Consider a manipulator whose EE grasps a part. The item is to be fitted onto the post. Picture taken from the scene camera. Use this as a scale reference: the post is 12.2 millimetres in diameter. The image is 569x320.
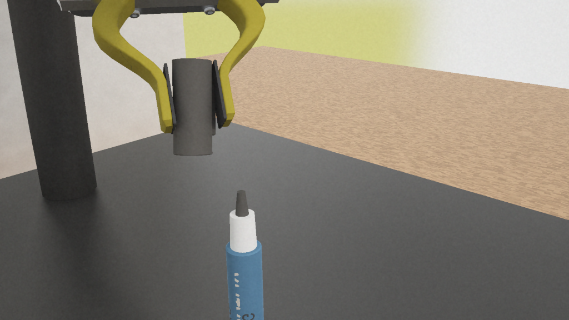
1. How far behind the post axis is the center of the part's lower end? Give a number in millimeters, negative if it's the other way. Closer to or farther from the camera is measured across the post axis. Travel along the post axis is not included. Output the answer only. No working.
-5.3
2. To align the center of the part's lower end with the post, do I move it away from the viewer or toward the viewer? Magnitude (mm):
5.3 mm away
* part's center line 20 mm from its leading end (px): (192, 105)
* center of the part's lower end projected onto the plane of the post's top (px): (196, 200)
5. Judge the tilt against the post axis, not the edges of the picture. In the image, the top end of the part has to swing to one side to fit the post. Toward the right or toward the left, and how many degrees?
Toward the left, 3°
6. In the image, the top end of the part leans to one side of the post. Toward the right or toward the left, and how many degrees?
Toward the right, 3°
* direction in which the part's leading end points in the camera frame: [0.00, 1.00, 0.08]
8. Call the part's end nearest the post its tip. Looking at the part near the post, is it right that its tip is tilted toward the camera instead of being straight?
Yes
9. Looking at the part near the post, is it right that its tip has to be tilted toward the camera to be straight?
No
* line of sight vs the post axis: 65 degrees
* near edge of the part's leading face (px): (192, 155)
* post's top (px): (241, 191)
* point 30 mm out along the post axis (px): (238, 126)
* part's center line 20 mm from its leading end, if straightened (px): (189, 106)
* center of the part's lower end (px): (192, 154)
